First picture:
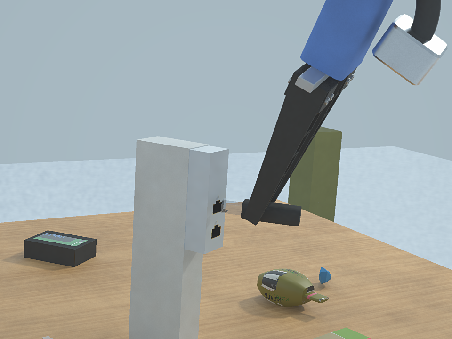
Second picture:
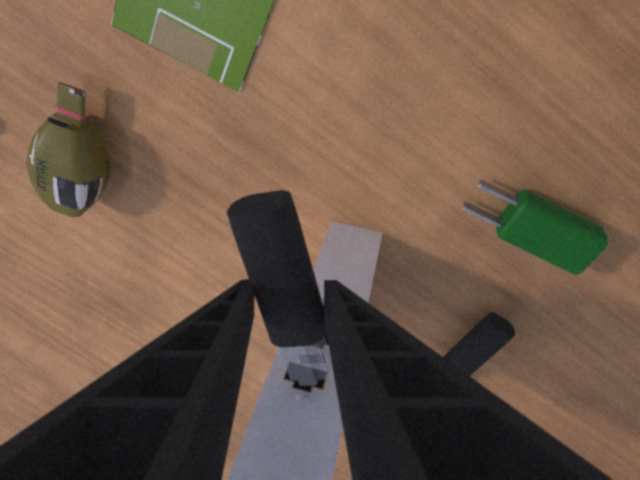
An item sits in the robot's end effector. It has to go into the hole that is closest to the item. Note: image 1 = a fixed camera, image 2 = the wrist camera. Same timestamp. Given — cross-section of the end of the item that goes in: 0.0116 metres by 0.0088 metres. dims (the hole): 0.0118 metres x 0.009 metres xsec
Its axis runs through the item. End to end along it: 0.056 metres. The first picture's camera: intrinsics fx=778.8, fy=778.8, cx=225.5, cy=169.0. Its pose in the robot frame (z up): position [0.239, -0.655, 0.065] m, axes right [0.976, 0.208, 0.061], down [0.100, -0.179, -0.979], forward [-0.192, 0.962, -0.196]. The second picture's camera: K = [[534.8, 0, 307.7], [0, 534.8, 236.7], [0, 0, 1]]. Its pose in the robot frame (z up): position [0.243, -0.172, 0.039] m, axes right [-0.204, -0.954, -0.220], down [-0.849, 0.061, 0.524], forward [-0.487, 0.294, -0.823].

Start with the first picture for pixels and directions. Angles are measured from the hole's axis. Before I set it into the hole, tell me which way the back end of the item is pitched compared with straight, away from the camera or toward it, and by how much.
Away from the camera by 22°
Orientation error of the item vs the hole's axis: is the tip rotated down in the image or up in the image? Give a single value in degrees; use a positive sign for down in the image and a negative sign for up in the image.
4
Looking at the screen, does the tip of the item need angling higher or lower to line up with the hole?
Higher
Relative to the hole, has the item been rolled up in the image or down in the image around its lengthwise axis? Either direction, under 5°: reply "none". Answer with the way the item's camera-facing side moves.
none
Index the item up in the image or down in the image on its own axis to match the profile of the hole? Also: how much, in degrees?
2° up
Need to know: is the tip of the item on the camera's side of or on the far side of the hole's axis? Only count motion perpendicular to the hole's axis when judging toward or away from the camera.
camera's side
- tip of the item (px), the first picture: (222,206)
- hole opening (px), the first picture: (217,208)
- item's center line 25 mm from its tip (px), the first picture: (256,210)
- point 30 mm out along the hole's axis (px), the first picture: (253,215)
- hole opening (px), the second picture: (305,375)
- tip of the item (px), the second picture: (311,372)
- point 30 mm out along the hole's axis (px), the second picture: (319,301)
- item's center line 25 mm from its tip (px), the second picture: (290,304)
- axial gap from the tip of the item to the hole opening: 0.51 cm
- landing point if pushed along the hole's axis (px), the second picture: (309,383)
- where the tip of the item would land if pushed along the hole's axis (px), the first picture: (216,204)
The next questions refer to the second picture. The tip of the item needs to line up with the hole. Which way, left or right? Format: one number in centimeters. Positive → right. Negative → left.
-0.16
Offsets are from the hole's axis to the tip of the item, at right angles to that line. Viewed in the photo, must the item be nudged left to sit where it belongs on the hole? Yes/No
Yes
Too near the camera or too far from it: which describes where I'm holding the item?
Too near the camera.
